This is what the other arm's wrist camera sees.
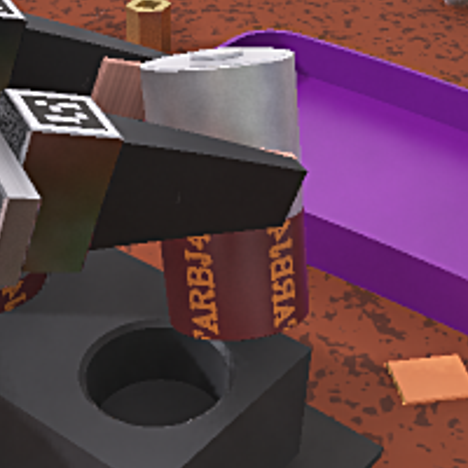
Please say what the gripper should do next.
Tilt the gripped battery's tail end 6.1° right and 18.8° toward the camera, pivoting on its tip. Shift the gripped battery 19 mm left and 9 mm toward the camera. Then push it straight in.
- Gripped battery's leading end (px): (239, 313)
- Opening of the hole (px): (156, 370)
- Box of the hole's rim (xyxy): [85, 322, 229, 422]
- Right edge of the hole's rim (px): (229, 370)
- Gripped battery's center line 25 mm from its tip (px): (230, 213)
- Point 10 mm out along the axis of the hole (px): (155, 338)
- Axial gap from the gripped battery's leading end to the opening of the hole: 10 mm
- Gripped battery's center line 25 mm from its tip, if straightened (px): (243, 228)
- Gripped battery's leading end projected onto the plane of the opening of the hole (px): (237, 344)
